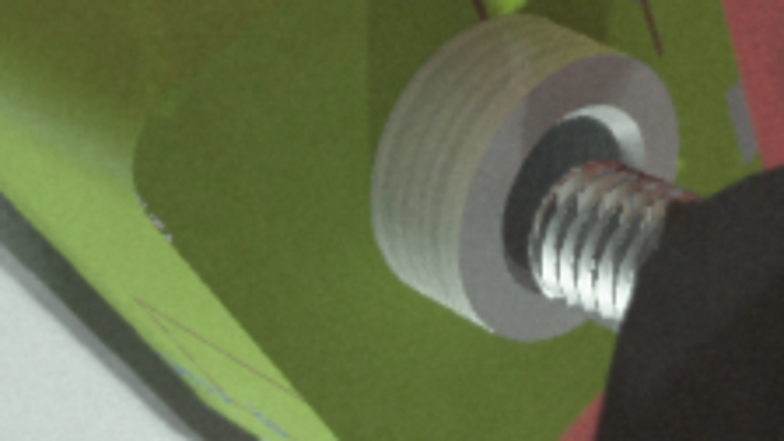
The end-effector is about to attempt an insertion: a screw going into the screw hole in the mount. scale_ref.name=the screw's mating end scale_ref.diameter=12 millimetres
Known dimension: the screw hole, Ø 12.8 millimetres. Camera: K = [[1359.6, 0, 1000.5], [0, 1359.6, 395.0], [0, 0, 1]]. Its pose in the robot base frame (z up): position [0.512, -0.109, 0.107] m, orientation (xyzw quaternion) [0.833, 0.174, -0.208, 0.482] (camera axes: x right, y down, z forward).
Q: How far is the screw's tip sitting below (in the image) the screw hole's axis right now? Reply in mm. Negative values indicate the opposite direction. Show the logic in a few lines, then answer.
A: Tip at x=586, y=232, screw hole at x=577, y=201
Gap along the axis ≈ 1.3 mm
Pushed straight in, it lands at x=573, y=225
Its miss has a component of 22.8 px down in the image
Scale that way ≈ 13.05 px/mm
Offset = 22.8 / 13.05 = 1.7 mm
=> +1.7
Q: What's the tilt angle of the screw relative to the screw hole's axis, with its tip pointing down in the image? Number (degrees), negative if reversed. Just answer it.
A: +3
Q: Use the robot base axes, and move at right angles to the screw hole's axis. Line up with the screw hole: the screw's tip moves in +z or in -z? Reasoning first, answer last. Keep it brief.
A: Move down in the image ≈ -1.7 mm, along [0.06, -0.44, 0.89]
Move away from the camera ≈ -0.8 mm, along [0.11, -0.89, -0.45]
z: -1.7 × 0.89 + -0.8 × -0.45 = -1.2 mm
=> -z
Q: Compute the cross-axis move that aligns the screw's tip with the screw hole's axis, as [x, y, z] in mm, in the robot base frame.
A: [-0.2, 1.5, -1.2]
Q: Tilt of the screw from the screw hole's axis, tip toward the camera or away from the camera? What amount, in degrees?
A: Away, 8°
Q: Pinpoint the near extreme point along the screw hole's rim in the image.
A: x=529, y=176
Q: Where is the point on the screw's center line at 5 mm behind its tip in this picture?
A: x=633, y=252
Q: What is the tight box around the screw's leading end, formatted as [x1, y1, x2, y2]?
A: [526, 159, 641, 302]
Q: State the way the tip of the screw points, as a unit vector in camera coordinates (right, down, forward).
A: [-0.84, -0.36, 0.42]
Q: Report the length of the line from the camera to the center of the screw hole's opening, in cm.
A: 11.0 cm
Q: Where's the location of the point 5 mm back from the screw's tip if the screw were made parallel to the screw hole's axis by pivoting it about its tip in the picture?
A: x=637, y=258
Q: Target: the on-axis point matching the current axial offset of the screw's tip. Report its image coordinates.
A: x=591, y=208
